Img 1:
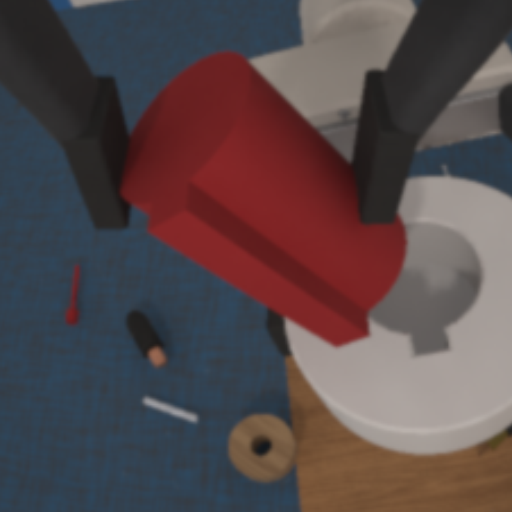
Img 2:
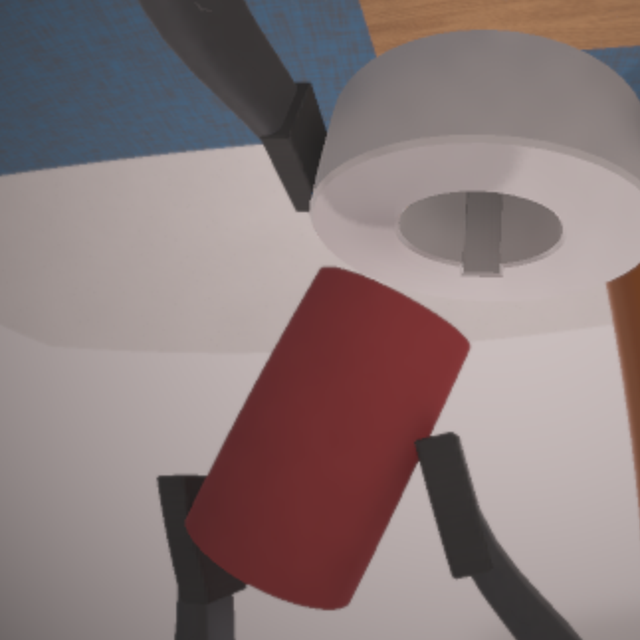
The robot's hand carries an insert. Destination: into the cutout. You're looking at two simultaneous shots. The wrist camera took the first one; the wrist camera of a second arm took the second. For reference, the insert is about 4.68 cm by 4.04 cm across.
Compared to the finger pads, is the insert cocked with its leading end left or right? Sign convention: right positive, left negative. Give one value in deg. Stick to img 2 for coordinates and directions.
+38
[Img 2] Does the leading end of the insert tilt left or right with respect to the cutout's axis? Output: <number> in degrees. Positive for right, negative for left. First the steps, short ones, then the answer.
Leading end at (392, 312)
50 mm back along its center line: (297, 500)
If it were straight, that would be at (375, 525)
The difference has a component of 80.5 px left
At about 4.52 px/mm, that's 80.5 / 4.52 = 17.8 mm
Its tail end leans asin(17.8 / 50) = 21° that way, so its leading end points right
Answer: +21
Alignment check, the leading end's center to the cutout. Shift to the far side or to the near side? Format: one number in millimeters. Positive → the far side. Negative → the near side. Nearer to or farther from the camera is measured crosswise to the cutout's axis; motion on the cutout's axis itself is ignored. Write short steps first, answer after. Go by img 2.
Img 2: leading end at (392, 312), cutout at (480, 235)
Img 1: leading end at (344, 258), cutout at (417, 273)
Let g be the gap along the axis, d the offset away from img 2's camera, and s the offset to the right in img 2
s ≈ -19.5 mm
In img 2 it looks 19.4 mm out along the axis: 0.9 g + 0.44 d + 0.04 s = 19.4
In img 1 it looks 7.8 mm out along the axis: 0.5 g - 0.86 d - 0.09 s = 7.8
Solving: g = 20.1 mm, d = 4.7 mm
Answer: -4.7
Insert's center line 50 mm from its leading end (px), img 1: (229, 165)
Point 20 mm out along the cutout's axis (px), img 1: (411, 239)
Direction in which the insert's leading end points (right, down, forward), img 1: [0.62, 0.50, 0.61]
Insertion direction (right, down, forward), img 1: [0.29, 0.59, 0.75]
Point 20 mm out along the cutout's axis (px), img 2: (476, 313)
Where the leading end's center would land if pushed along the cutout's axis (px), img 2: (401, 236)
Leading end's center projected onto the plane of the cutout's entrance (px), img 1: (356, 291)
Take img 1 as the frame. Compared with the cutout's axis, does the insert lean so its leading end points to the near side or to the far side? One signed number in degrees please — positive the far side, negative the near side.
-3
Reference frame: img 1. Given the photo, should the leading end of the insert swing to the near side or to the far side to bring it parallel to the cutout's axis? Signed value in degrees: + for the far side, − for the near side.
+3
